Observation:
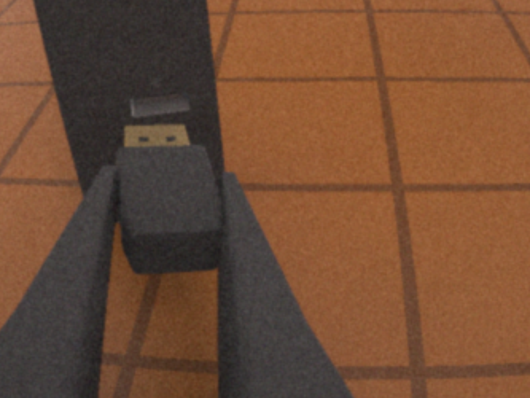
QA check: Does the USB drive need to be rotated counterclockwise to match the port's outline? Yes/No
Yes
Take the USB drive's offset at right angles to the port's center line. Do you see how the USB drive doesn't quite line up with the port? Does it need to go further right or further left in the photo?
It needs to go further right.
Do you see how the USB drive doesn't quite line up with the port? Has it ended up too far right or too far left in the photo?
It's ended up too far left.
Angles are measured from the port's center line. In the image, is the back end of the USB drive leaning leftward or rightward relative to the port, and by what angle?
Rightward, 5°
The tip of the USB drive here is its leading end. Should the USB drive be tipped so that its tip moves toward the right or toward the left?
Its tip should move toward the right.
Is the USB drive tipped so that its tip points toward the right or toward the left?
Its tip points toward the left.
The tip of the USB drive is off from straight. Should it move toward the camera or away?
toward
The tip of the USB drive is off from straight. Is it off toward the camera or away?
away
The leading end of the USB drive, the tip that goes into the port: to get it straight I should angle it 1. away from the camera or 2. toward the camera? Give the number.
2
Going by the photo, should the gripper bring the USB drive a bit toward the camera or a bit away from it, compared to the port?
A bit toward the camera, 2 mm.
